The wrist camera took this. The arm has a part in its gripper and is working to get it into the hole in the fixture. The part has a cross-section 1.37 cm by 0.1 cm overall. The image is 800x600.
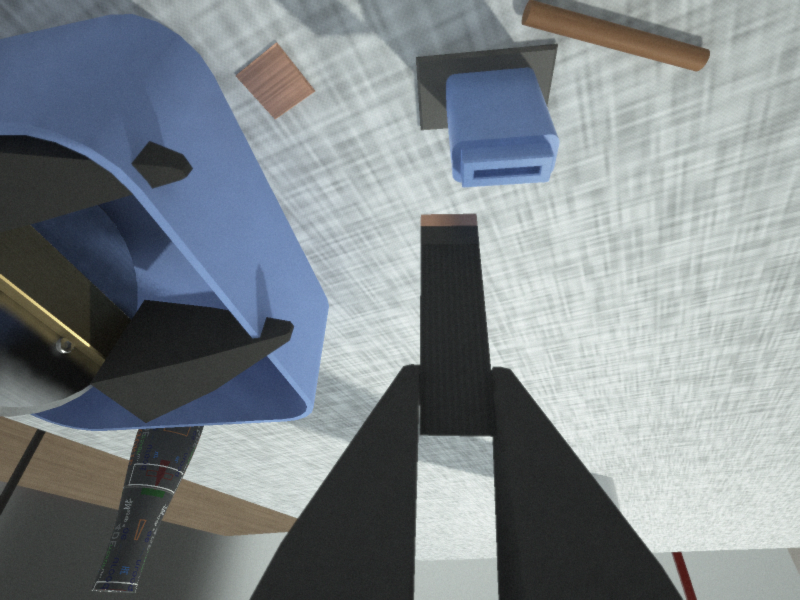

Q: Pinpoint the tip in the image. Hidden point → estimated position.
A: (448, 215)
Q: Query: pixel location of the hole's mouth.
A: (506, 172)
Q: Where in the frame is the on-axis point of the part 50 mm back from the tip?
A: (457, 411)
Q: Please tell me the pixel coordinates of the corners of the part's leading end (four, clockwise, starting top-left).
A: (420, 214), (476, 213), (476, 216), (420, 217)
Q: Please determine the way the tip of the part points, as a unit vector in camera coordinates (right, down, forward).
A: [0.03, -0.83, 0.56]
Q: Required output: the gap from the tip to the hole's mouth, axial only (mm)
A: 1.1 mm
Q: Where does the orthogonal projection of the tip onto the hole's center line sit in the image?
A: (507, 175)
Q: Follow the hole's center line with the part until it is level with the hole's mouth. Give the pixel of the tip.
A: (448, 212)
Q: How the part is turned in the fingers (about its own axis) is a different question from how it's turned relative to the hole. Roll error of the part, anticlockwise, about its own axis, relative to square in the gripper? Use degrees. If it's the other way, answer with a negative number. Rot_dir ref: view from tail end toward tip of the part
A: 0
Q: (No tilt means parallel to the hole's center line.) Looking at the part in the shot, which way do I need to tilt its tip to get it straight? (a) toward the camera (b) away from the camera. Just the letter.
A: b
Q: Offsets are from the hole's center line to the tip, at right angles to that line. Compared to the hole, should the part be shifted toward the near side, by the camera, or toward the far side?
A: Toward the near side, 8.6 mm.
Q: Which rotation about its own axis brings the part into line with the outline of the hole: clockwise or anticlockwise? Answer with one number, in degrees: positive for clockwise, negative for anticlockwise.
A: -3
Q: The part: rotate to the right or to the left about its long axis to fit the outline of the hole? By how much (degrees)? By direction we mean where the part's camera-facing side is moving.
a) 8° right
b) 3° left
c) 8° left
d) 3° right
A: b
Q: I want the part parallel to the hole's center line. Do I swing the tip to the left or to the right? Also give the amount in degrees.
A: Left, 1°
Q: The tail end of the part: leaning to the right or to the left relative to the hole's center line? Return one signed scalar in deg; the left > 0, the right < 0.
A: 1
